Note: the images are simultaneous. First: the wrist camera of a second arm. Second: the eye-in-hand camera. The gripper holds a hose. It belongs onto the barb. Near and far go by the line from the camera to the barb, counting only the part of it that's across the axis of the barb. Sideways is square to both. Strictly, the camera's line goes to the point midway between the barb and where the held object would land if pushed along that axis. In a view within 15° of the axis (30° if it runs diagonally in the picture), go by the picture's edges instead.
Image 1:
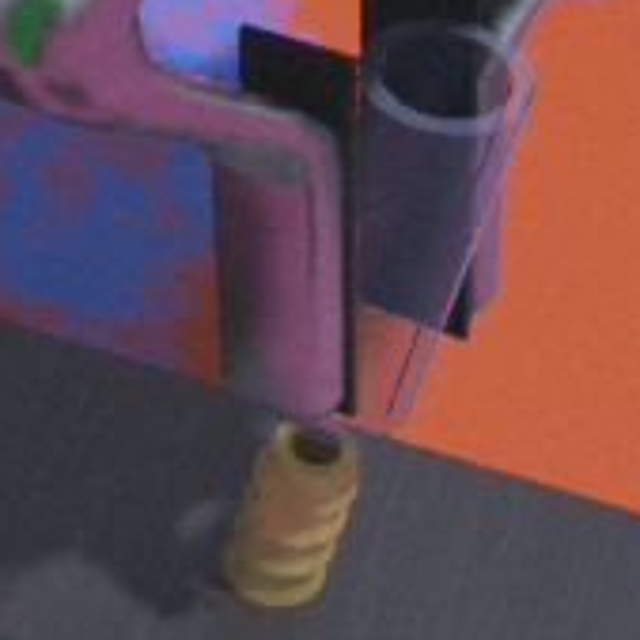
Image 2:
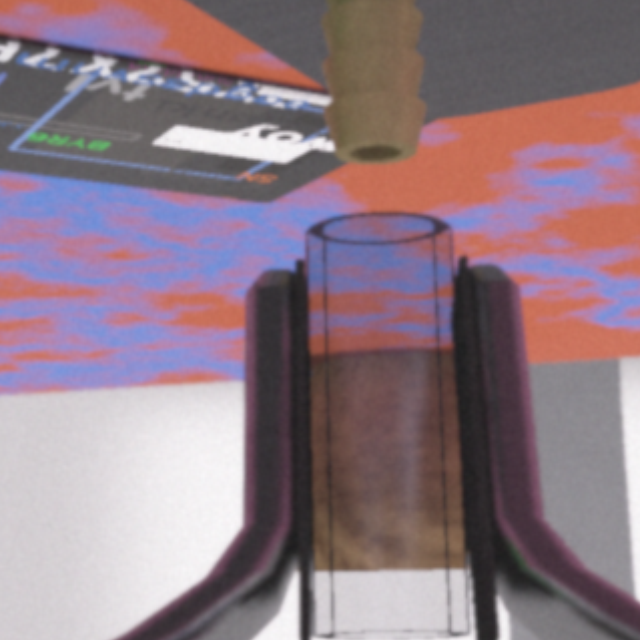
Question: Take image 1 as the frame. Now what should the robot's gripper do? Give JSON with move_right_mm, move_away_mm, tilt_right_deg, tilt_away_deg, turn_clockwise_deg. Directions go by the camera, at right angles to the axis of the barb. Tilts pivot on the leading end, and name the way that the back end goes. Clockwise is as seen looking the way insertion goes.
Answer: {"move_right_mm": 0.0, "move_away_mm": 0.0, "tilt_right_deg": 0, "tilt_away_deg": 0, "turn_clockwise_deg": 0}
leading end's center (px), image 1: (334, 391)
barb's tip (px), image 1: (315, 446)
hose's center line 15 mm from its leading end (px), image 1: (392, 227)
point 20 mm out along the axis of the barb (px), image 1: (390, 233)
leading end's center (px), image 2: (378, 229)
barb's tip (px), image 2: (376, 153)
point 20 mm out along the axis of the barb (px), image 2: (385, 440)
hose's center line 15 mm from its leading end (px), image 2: (385, 447)
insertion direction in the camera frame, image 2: [-0.02, -0.97, 0.22]
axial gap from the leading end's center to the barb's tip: 5.5 mm
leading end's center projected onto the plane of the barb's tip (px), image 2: (376, 153)
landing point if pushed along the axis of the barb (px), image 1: (315, 446)
